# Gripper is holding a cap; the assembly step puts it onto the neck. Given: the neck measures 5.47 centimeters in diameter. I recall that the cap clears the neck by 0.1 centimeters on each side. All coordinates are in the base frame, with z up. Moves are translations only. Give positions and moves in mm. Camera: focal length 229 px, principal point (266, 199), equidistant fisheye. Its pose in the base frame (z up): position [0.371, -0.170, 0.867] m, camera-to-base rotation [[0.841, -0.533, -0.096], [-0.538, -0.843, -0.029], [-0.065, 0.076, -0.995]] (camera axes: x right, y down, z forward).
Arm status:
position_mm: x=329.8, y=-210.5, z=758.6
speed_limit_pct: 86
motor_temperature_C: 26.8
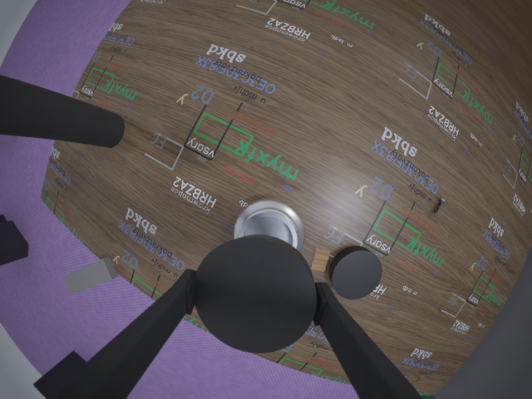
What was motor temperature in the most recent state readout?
26.8 C
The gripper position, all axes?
x=329.8, y=-210.5, z=758.6
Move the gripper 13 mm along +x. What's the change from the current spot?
x=13.0, y=0.0, z=0.0
